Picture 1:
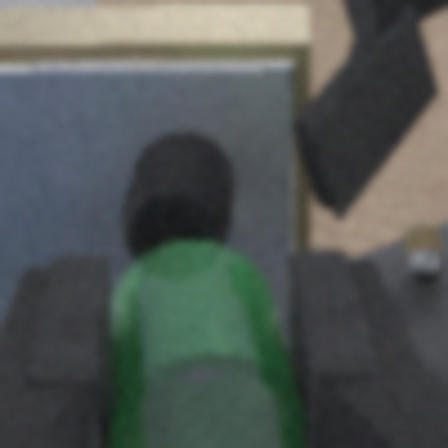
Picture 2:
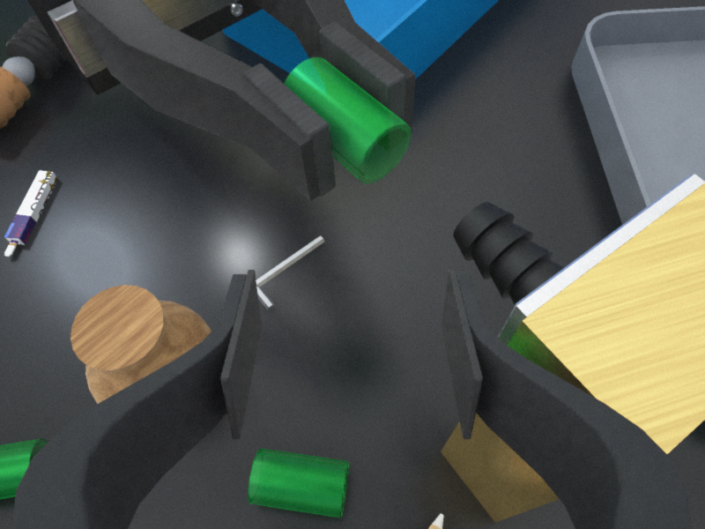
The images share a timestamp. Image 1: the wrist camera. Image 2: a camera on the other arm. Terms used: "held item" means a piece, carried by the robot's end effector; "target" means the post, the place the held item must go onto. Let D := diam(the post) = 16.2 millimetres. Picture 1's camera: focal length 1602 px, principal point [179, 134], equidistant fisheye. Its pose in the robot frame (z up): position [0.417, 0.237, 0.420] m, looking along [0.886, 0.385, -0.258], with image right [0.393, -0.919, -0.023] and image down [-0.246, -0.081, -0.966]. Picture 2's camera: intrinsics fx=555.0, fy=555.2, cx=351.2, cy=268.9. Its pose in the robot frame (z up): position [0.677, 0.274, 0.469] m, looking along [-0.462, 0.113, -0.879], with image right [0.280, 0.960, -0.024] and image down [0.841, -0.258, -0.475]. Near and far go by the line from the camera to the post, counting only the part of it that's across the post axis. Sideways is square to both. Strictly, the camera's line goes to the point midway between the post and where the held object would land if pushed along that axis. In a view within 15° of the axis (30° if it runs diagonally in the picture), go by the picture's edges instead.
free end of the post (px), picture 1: [172, 237]
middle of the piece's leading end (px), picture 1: [192, 318]
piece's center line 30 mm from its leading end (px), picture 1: [207, 424]
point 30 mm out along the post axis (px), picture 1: [155, 317]
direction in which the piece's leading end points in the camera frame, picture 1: [-0.04, -0.26, 0.97]
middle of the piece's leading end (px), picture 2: [385, 154]
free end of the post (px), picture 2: [472, 220]
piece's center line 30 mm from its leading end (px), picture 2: [315, 96]
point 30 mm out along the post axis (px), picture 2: [399, 148]
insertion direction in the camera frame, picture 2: [0.59, 0.71, -0.40]
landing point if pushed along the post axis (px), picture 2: [458, 229]
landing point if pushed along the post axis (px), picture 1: [204, 237]

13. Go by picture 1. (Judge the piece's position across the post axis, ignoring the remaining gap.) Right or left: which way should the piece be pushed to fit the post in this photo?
It should be pushed to the left.

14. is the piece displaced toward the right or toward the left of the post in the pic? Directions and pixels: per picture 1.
toward the right

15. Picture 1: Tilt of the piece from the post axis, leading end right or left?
left

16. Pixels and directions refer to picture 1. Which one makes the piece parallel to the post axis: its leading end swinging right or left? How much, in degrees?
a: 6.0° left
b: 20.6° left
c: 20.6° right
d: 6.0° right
d

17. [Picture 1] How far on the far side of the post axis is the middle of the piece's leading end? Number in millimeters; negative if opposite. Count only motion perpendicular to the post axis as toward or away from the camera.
-1

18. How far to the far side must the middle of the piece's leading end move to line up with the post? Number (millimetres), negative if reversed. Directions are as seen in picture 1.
1

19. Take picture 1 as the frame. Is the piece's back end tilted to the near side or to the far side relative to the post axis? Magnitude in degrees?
near side, 1.2°

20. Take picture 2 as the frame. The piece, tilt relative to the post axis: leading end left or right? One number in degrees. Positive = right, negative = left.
5.3

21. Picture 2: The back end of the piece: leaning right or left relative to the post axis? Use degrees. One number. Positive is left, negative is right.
5.3
